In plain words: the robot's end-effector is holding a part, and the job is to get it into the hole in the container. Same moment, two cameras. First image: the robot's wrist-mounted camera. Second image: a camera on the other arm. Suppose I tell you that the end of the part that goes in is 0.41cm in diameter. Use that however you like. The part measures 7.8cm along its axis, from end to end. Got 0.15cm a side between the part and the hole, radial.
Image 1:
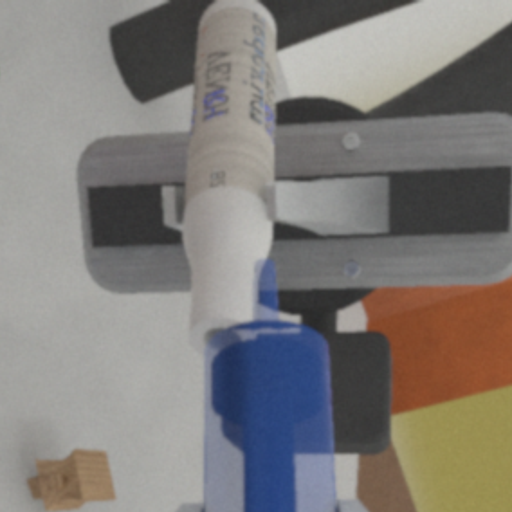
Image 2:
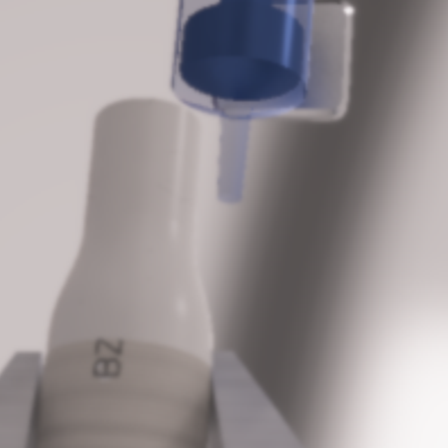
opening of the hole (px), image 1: [222, 339]
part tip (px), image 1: [264, 264]
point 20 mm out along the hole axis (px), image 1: [217, 435]
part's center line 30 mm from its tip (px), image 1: [268, 440]
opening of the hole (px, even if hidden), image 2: [148, 127]
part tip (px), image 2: [228, 199]
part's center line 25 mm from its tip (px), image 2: [243, 28]
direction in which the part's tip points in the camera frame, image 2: [-0.10, 0.97, -0.21]
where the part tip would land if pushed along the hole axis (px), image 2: [228, 214]
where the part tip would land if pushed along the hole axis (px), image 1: [264, 253]
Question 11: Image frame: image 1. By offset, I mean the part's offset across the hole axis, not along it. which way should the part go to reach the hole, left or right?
left
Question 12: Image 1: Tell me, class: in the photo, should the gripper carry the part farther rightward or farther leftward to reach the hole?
It should carry it farther leftward.
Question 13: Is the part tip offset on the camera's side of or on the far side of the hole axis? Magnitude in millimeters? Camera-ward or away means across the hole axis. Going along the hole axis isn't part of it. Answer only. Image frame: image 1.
camera's side, 23 mm
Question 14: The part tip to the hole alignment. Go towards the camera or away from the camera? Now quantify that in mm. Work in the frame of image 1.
away, 23 mm
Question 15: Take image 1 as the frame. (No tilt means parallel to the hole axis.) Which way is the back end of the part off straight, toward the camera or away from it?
Away from the camera, by 5.8°.
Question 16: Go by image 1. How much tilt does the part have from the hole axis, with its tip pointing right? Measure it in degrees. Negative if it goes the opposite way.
-2.4
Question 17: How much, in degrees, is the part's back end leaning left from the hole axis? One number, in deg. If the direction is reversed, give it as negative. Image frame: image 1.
-2.4
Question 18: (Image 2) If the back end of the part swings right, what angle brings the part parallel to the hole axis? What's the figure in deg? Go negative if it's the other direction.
-1.3
